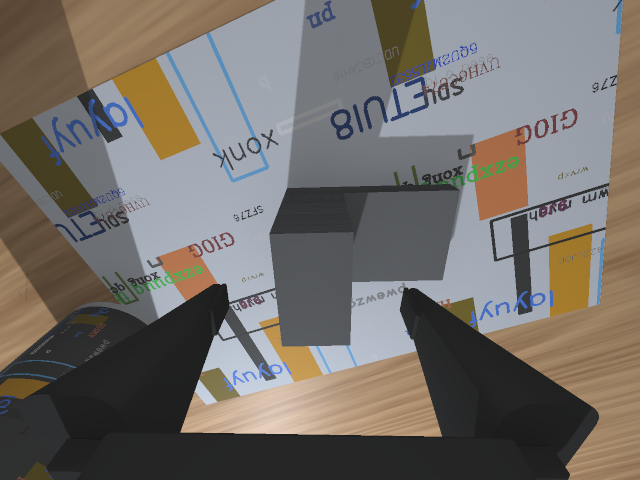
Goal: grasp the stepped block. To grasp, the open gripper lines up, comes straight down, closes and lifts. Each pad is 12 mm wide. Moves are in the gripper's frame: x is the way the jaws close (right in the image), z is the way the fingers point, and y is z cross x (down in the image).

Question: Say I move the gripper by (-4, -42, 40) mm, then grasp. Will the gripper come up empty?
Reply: Yes.

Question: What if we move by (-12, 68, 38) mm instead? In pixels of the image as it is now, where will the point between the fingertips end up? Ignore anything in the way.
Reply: (294, 346)

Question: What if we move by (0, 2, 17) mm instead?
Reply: (315, 278)

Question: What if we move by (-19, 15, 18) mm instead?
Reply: (277, 297)

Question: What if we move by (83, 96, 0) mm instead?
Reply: (458, 437)

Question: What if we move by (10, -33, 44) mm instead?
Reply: (337, 190)

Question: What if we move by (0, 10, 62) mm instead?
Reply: (316, 248)

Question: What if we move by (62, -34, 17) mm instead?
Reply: (464, 209)
